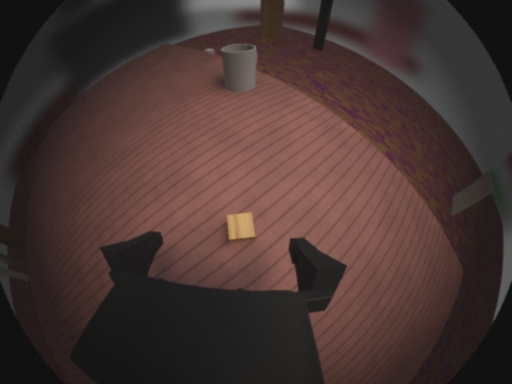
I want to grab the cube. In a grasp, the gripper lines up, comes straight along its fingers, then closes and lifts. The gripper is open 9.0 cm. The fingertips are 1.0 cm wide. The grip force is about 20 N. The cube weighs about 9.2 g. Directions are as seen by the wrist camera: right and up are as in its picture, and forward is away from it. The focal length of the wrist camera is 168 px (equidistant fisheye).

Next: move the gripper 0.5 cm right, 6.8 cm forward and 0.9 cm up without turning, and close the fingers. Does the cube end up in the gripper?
Yes

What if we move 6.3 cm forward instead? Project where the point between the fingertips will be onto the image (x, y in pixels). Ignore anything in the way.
(233, 224)

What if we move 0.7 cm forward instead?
(223, 239)

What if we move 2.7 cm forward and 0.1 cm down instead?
(228, 234)

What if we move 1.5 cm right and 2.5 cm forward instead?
(246, 233)
